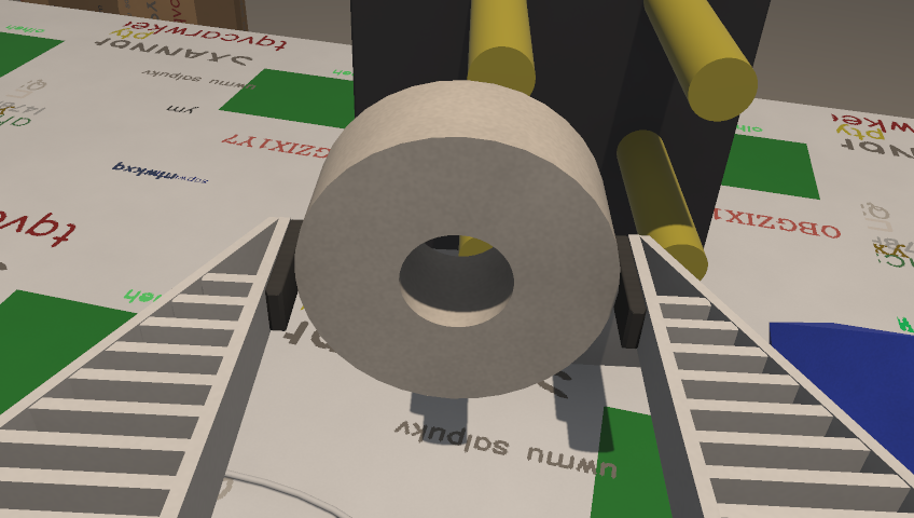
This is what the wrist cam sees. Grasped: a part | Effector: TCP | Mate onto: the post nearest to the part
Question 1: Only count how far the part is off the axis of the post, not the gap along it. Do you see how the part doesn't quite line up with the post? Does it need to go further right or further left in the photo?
It needs to go further right.
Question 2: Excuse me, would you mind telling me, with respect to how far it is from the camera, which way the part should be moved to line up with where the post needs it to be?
Farther from the camera
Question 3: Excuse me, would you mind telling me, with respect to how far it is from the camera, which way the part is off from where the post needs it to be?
Too near the camera
